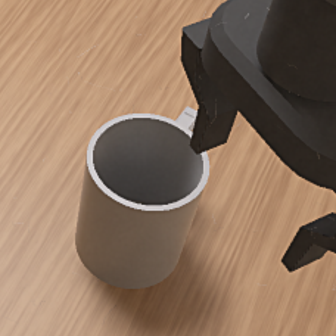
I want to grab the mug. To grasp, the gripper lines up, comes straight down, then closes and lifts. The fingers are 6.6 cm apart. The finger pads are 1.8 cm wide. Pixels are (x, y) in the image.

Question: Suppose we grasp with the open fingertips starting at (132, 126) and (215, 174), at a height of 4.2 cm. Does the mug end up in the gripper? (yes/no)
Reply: yes
